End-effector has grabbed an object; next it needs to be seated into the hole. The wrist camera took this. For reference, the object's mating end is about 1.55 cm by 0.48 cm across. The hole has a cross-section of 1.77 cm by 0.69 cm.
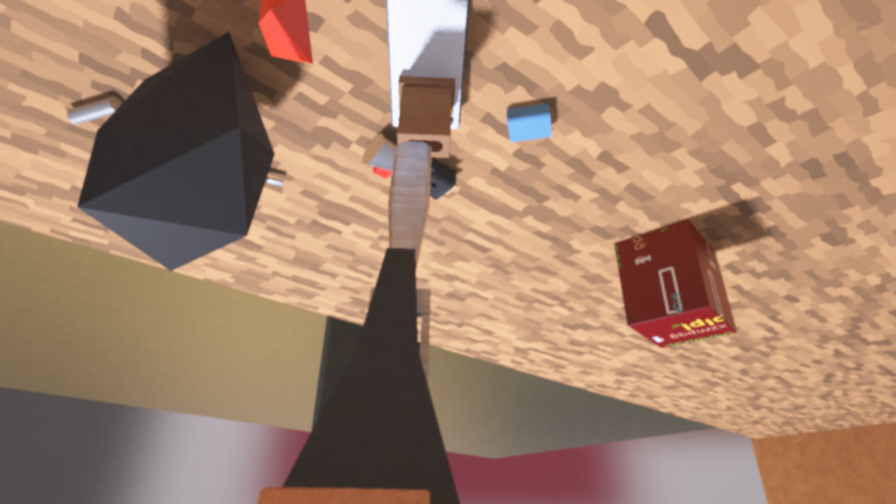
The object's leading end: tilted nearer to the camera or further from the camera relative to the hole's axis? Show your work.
If it were straight, the object would be seen about 40° from end-on
It's seen about 31° from end-on
Its rear end leans 40 - 31 = 9° nearer to the camera, so its leading end points further from the camera
Final answer: Further
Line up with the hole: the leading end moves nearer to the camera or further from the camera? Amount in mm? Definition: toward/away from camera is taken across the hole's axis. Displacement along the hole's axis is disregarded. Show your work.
Leading end at (413, 144), hole at (423, 146)
Gap along the axis ≈ 10.9 mm
Pushed straight in, it lands at (415, 128)
Its miss has a component of 17.1 px nearer to the camera
Scale that way ≈ 1.76 px/mm
Offset = 17.1 / 1.76 = 9.7 mm
Final answer: Further, 9.7 mm
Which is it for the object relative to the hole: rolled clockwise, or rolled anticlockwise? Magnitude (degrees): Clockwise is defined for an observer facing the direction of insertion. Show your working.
Across its leading end, its midline runs from (403, 143) to (424, 144)
Matched to the hole, that would run from (403, 143) to (424, 144)
So it's rolled about 0°
Final answer: 0°
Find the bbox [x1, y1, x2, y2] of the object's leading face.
[403, 140, 424, 147]
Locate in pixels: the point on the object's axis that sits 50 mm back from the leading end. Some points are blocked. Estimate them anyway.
(407, 215)
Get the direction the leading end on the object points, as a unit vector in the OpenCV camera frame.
[0.00, -0.68, 0.74]
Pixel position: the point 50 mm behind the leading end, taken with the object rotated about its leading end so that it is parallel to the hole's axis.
(407, 231)
